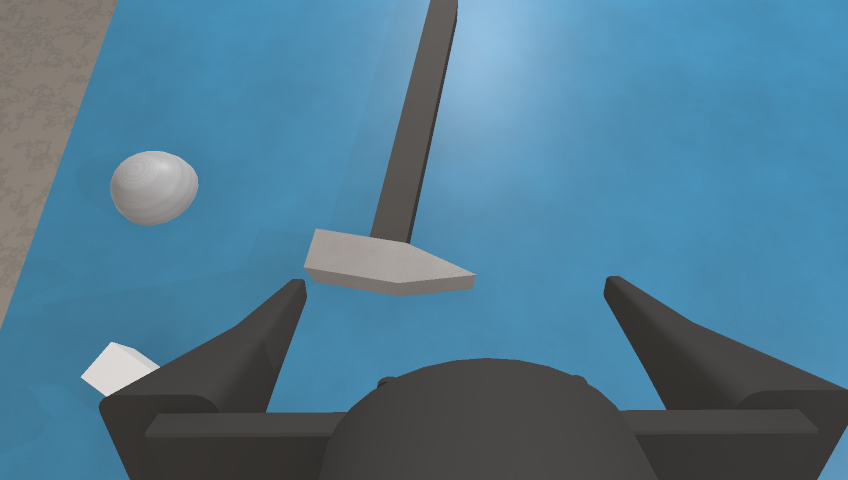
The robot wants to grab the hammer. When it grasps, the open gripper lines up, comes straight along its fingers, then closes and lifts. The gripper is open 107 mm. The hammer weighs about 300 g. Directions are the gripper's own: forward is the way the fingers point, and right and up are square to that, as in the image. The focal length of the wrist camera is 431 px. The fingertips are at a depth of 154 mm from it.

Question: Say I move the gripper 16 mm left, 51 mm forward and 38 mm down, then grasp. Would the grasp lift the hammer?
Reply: No

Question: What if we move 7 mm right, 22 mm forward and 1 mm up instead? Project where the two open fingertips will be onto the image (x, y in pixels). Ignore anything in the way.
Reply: [337, 256] and [602, 254]

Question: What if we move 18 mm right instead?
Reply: [356, 288] and [656, 285]

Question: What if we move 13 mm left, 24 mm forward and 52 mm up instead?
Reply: [267, 128] and [567, 124]
